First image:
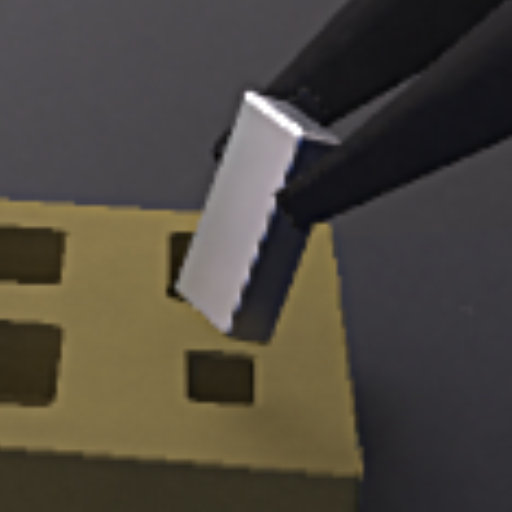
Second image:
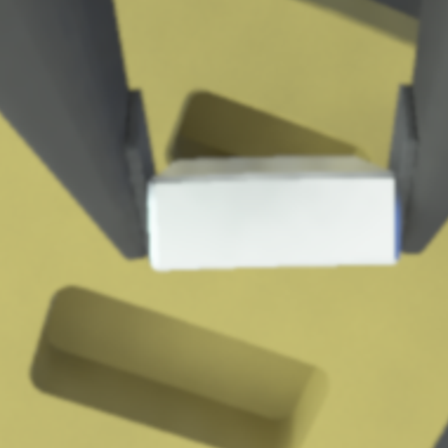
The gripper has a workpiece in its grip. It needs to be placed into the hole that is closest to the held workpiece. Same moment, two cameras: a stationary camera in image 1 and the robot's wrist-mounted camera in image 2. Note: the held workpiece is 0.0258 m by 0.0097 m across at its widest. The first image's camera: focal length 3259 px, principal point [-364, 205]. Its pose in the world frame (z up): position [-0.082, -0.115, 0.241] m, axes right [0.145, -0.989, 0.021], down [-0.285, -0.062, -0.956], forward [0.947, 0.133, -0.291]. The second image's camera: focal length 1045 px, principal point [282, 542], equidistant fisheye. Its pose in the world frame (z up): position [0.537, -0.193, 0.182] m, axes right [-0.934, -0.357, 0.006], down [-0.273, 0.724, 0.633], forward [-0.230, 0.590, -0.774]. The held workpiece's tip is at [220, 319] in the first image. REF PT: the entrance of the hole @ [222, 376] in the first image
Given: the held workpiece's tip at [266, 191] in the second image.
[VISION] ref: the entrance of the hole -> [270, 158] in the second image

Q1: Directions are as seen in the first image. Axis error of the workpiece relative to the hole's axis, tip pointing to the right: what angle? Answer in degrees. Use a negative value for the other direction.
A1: -15
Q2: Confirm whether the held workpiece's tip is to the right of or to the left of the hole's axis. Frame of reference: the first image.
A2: left
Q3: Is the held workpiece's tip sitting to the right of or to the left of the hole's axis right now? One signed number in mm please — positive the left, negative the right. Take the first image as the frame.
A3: 1.2
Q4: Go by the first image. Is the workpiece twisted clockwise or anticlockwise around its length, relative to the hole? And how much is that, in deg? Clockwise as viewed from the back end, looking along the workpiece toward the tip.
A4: anticlockwise, 23 degrees
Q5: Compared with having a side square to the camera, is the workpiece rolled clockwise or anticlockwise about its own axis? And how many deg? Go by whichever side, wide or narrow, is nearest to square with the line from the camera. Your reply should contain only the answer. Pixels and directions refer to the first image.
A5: anticlockwise, 29 degrees
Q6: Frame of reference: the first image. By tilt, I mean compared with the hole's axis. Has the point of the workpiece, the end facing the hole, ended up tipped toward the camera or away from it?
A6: Toward the camera
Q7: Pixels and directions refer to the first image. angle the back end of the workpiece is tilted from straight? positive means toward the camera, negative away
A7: -5°
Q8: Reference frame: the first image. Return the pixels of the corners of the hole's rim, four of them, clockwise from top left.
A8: [188, 349], [254, 354], [257, 405], [187, 400]
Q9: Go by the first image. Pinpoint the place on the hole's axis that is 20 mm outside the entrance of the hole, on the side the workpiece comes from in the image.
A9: [229, 278]
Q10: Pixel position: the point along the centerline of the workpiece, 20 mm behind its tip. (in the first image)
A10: [255, 222]
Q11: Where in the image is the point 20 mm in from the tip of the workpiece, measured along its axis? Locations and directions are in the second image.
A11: [270, 202]
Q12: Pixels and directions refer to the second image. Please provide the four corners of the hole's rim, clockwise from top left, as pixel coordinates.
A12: [194, 87], [375, 155], [341, 227], [165, 163]
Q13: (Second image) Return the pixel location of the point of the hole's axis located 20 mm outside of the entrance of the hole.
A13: [269, 204]
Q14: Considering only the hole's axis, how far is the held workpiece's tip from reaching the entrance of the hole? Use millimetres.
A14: 11.7 mm
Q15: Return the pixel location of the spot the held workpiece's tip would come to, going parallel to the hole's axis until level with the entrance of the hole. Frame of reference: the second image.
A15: [267, 165]
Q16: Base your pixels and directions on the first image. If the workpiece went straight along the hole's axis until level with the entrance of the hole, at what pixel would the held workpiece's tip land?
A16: [215, 376]
